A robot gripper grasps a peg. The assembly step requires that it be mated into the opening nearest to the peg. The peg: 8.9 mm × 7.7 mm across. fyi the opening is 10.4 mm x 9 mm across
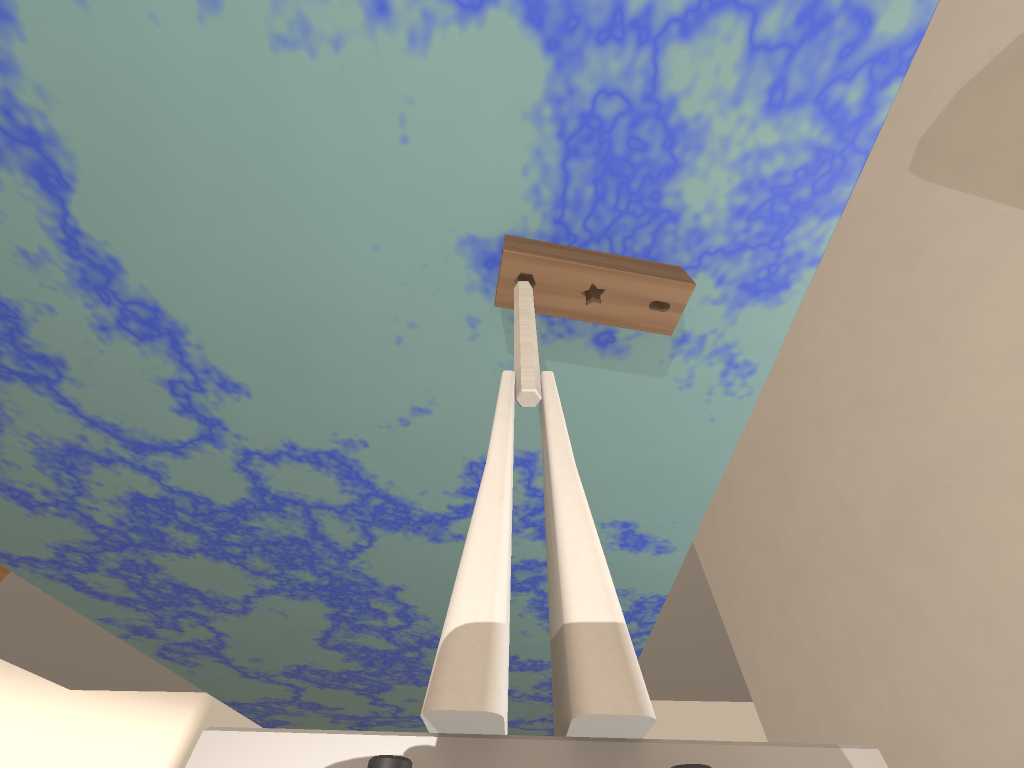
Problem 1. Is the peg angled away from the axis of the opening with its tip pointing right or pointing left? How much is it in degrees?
left, 1 degree

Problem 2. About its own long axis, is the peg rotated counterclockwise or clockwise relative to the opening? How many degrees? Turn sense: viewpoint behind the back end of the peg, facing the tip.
counterclockwise, 10 degrees

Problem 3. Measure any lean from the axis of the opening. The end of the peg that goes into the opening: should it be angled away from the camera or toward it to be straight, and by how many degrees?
Away from the camera, 2°
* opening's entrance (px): x=524, y=283
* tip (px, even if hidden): x=523, y=287
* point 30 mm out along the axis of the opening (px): x=525, y=311
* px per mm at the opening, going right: 2.1
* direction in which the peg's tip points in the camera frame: [0.00, -0.63, 0.78]
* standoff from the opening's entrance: 1.4 mm
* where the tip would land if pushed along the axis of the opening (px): x=523, y=286
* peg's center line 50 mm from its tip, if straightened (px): x=523, y=342
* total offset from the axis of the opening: 1.9 mm
